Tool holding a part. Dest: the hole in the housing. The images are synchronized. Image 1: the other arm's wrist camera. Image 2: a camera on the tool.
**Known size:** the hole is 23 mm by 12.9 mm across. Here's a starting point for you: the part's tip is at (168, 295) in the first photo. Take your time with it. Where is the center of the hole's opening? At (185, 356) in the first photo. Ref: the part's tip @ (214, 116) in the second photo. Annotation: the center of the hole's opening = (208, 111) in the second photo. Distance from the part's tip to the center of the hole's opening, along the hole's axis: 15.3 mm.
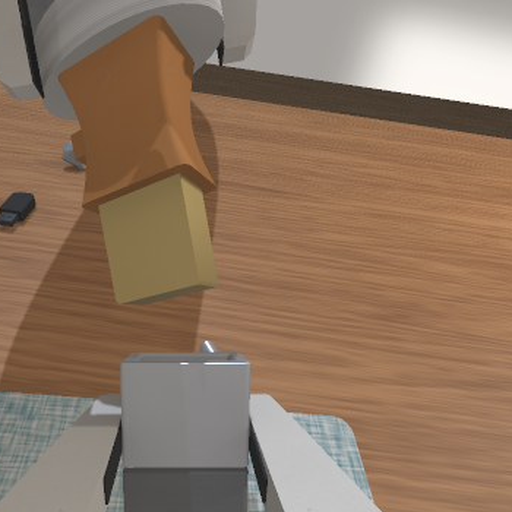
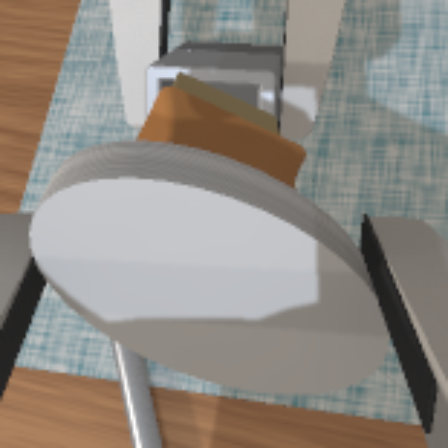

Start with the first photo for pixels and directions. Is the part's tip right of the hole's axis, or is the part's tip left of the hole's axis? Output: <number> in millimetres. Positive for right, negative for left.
-4.2
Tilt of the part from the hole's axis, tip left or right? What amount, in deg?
right, 10°
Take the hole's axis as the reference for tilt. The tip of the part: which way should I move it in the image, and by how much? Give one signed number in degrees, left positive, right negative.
10°
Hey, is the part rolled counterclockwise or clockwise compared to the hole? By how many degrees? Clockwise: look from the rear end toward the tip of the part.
clockwise, 25°
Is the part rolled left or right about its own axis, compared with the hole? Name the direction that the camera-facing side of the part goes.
left
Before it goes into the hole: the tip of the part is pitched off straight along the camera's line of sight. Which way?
Toward the lens
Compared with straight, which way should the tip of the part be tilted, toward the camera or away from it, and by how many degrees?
Away from the camera, 6°
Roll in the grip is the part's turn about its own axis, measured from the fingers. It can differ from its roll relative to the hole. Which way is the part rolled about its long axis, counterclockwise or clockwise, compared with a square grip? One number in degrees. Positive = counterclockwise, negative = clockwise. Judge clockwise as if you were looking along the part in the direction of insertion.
-25
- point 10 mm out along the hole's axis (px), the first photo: (185, 317)
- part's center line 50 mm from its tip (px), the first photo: (130, 89)
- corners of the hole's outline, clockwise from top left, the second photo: (160, 81), (259, 86), (256, 141), (160, 135)
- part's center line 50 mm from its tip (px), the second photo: (214, 230)
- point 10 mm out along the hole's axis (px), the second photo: (200, 122)
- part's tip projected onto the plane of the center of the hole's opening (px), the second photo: (226, 101)
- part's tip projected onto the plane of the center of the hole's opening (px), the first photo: (168, 358)
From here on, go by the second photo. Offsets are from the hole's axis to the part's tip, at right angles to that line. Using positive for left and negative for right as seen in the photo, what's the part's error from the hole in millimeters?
-4.2 mm
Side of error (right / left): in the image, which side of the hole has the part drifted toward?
Right
